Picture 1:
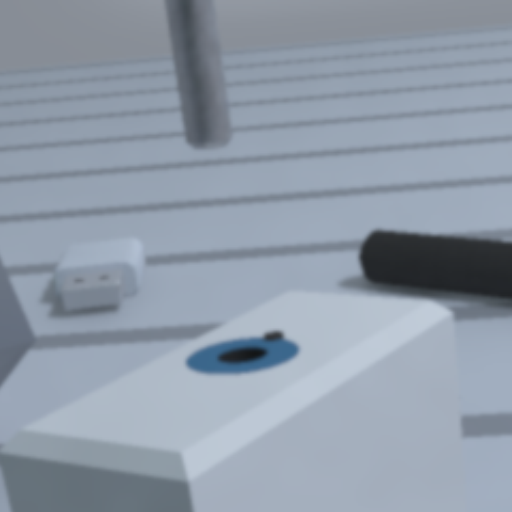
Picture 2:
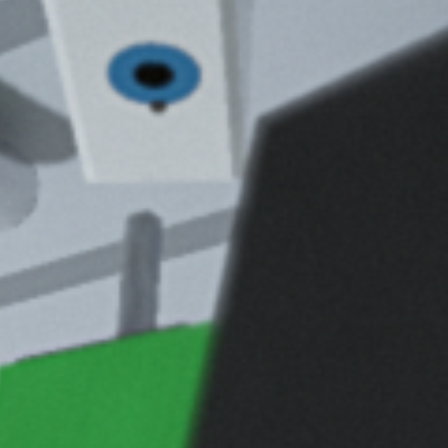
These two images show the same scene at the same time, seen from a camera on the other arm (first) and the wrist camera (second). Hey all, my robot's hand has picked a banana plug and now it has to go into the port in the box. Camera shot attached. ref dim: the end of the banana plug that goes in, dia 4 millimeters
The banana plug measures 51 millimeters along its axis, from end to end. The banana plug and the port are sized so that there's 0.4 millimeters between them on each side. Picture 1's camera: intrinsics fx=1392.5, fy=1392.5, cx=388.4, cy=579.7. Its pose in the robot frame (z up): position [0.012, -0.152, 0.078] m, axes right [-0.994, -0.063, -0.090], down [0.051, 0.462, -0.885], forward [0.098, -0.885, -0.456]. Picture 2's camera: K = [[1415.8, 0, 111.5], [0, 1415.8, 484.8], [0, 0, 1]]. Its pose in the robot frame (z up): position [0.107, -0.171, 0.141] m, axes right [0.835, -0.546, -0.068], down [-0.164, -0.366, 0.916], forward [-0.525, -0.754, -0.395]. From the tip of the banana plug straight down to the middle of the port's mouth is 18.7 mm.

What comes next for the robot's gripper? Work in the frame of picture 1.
It's lined up and straight, so slide it straight in.
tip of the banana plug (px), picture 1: (210, 146)
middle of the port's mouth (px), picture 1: (242, 355)
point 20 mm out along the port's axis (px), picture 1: (210, 130)
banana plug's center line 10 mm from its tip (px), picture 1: (192, 21)
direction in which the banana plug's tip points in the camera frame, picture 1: [0.09, 0.89, 0.46]
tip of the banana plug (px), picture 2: (144, 218)
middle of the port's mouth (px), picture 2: (153, 74)
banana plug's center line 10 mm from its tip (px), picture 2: (138, 301)
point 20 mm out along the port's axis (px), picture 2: (142, 229)
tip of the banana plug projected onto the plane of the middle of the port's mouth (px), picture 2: (154, 73)
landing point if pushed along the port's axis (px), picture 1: (240, 356)
